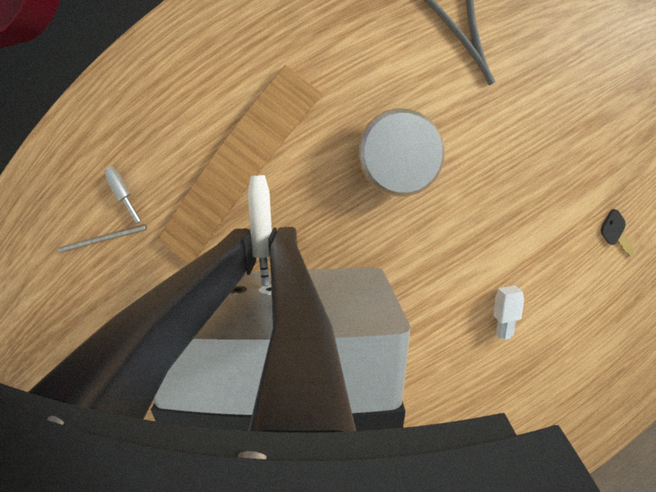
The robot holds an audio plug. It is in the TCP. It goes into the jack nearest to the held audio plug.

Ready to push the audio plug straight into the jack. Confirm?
No. Swing the audio plug's tail end 3° closer to the camera, pivoting on its tip. Shift the audio plug 2 mm right and 1 mm closer to the camera. Then push it straight in.
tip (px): (265, 285)
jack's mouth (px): (270, 289)
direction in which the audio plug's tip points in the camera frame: [0.03, 0.97, 0.25]
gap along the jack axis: 2 mm
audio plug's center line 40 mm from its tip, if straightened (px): (258, 194)
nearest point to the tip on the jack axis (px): (269, 285)
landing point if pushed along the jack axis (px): (265, 288)
